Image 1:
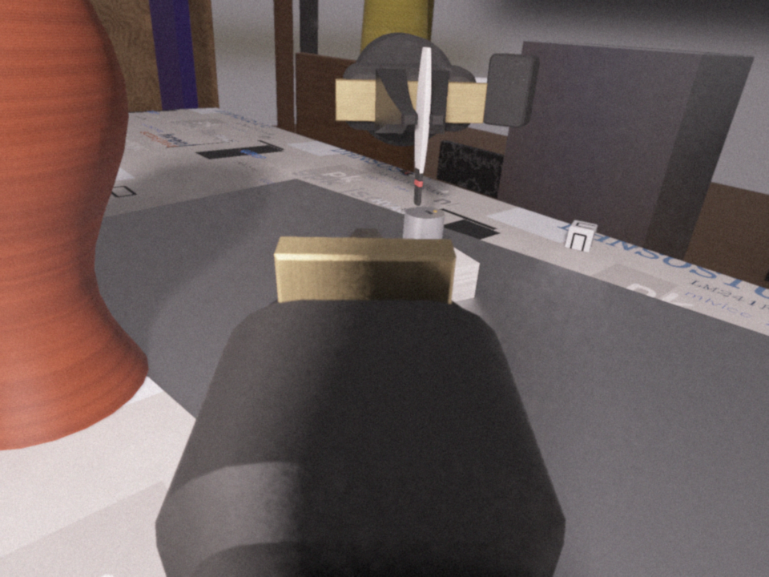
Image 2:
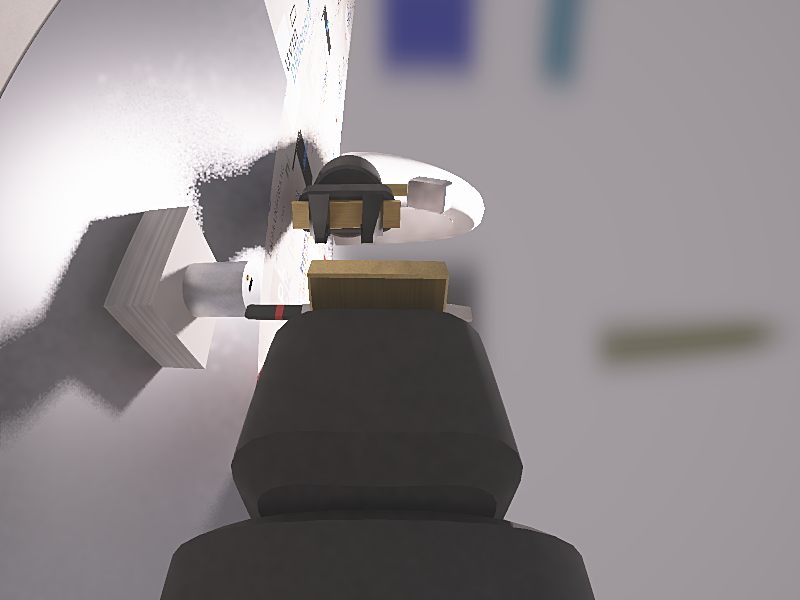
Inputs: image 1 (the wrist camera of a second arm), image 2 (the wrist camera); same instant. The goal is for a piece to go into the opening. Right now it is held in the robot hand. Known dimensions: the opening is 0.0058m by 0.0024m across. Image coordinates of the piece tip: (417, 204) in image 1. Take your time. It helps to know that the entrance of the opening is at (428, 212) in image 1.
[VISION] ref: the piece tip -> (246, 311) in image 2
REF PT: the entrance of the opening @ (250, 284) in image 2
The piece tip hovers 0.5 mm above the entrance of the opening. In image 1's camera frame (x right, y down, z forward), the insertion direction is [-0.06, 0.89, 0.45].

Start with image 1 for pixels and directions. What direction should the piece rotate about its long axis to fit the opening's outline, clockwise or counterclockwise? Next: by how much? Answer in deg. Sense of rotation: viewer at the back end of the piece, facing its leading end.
Unclear from this view: probably between 8.0° clockwise and 25.0° counterclockwise. A closer look or another angle would help.

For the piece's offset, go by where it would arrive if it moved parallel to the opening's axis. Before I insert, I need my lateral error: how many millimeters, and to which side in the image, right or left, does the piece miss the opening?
7 mm, left

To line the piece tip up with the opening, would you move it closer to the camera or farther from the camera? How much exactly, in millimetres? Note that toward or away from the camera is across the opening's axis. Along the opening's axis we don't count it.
Closer, 9 mm

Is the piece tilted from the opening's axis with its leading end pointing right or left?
Right

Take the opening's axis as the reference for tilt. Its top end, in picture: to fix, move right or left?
right

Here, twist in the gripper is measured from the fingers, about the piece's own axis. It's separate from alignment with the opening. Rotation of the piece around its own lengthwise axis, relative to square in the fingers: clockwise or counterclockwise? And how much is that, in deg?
Can't tell exactly from this view: probably between 4.0° counterclockwise and 38.0° counterclockwise. A closer look or another angle would help.
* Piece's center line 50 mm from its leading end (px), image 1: (423, 107)
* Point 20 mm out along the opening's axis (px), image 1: (432, 174)
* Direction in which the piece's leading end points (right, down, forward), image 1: [-0.03, 0.89, 0.46]
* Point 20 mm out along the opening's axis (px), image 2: (304, 283)
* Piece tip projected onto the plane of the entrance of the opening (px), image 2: (244, 311)
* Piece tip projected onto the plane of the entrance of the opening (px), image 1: (417, 205)

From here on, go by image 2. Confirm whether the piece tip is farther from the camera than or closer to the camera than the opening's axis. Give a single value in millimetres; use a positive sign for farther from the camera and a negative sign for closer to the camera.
-6

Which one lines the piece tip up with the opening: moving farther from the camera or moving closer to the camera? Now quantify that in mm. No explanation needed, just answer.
Farther, 6 mm

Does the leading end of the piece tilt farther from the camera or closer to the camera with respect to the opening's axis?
Closer

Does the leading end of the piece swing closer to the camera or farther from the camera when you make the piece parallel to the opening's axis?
Farther
